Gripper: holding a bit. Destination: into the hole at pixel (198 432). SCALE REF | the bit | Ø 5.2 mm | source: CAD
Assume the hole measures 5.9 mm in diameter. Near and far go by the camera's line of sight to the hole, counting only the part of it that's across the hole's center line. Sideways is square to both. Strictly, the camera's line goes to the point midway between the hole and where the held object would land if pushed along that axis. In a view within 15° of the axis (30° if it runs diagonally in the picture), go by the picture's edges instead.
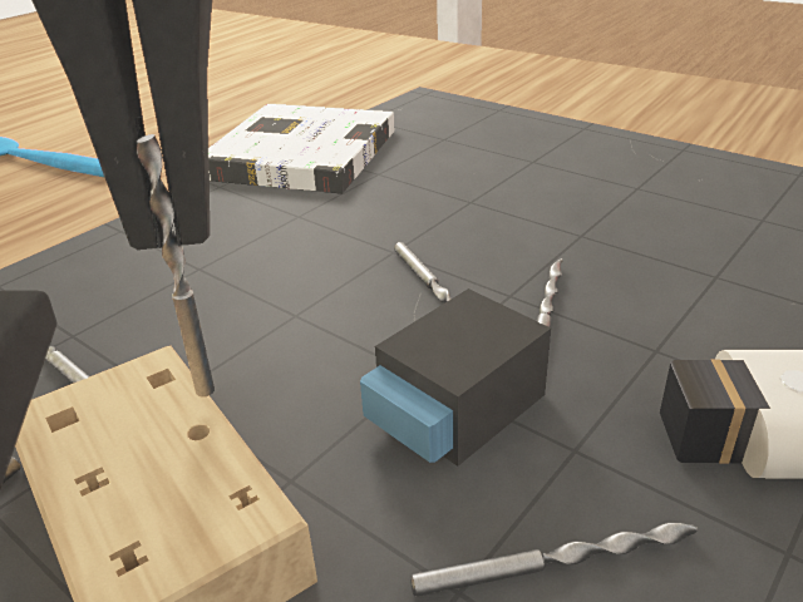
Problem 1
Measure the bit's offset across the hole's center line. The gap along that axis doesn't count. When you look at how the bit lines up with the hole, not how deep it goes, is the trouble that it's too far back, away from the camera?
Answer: Yes
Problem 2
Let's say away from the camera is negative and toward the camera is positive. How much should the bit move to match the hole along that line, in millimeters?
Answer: +10.3 mm
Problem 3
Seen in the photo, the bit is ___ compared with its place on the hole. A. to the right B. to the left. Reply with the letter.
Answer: A
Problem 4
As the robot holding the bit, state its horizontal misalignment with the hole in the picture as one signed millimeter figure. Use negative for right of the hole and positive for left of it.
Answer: -4.5 mm
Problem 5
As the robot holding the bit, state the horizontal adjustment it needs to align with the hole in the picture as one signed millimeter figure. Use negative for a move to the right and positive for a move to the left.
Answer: +4.5 mm
